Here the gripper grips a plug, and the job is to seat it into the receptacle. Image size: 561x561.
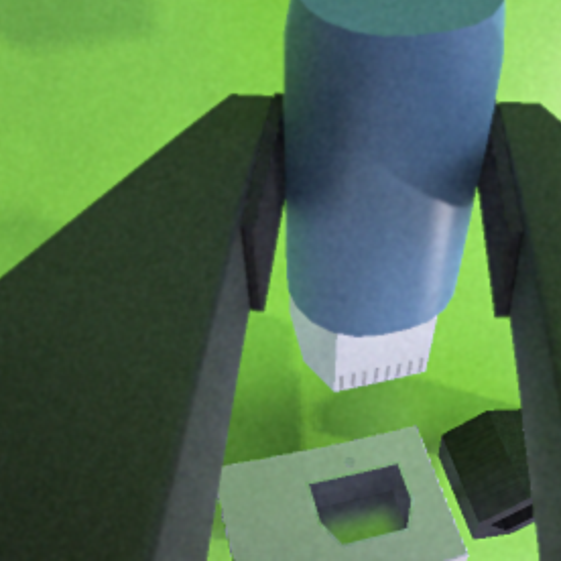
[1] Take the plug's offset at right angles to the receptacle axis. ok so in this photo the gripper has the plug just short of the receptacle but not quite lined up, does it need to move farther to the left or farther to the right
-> farther to the right
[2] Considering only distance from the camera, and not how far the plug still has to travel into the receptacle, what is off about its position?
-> It is too far from the camera
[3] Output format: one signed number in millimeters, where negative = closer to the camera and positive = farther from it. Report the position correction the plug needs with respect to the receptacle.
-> -0.8
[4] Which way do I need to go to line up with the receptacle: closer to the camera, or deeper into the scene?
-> Closer to the camera.
